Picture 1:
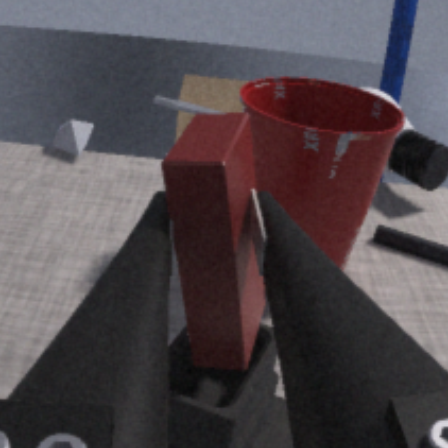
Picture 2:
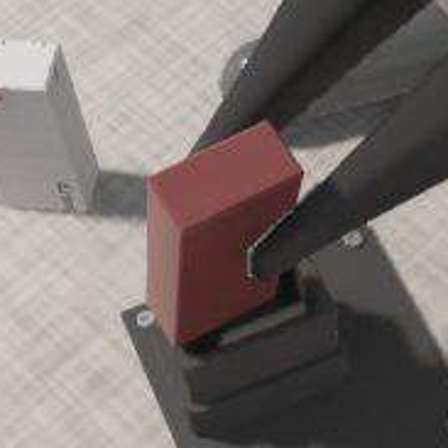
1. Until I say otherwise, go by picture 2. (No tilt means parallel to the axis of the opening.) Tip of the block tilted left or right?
Left

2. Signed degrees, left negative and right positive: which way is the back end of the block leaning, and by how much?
+8.1°

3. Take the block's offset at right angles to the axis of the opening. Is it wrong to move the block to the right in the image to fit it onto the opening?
No

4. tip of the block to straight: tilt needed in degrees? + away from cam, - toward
-9.5°

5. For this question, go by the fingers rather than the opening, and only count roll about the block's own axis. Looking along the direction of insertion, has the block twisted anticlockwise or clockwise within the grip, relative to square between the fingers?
clockwise

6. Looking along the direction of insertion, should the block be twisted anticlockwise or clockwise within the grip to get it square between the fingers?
anticlockwise

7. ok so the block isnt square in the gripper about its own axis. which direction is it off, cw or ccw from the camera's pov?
cw

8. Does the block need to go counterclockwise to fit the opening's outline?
No

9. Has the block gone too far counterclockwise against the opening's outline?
Yes
